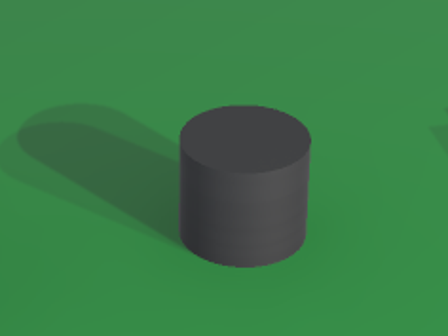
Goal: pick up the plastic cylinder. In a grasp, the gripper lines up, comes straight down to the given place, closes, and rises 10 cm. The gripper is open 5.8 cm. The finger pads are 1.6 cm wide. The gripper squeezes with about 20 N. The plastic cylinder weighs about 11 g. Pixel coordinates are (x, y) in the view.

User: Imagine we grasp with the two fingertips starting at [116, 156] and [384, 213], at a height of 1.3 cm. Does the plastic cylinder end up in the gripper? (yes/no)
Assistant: yes
